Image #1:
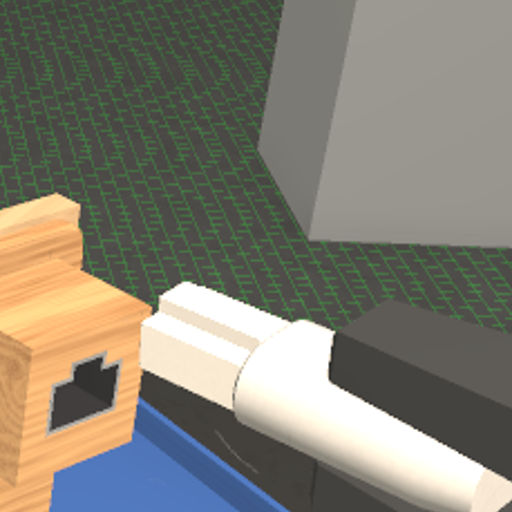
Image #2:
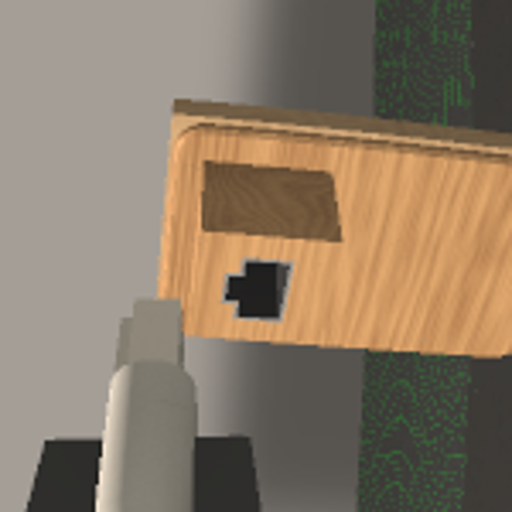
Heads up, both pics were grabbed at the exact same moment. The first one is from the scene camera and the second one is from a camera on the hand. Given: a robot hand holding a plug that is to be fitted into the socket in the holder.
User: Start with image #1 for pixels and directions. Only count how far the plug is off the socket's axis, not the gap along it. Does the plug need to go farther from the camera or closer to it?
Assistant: Farther from the camera, by 8 mm.

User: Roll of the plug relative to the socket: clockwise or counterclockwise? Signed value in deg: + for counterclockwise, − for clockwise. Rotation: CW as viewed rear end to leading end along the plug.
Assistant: 7

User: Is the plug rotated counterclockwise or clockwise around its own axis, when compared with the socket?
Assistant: Counterclockwise

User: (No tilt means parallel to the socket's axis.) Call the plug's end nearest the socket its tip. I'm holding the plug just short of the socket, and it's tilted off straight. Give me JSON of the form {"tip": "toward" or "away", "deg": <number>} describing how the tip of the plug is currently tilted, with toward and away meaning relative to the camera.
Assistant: {"tip": "toward", "deg": 4}

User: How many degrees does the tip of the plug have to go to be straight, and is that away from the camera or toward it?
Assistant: 4°, away from the camera

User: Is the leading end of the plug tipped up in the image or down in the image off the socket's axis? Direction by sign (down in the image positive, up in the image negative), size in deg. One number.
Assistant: 3
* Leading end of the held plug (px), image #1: [168, 325]
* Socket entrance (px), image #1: [84, 397]
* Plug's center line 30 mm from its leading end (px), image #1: [383, 419]
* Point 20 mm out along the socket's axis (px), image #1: [197, 464]
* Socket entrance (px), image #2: [262, 290]
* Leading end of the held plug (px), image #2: [160, 328]
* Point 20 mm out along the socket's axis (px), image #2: [267, 387]
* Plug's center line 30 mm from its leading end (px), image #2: [148, 484]
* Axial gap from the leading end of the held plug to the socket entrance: 1.1 cm
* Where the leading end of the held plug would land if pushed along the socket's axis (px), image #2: [163, 277]
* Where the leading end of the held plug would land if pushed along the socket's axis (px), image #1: [104, 292]

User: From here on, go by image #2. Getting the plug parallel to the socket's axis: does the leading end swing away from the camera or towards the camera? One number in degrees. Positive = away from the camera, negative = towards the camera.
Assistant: -5

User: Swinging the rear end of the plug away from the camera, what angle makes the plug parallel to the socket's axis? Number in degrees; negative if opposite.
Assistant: 5
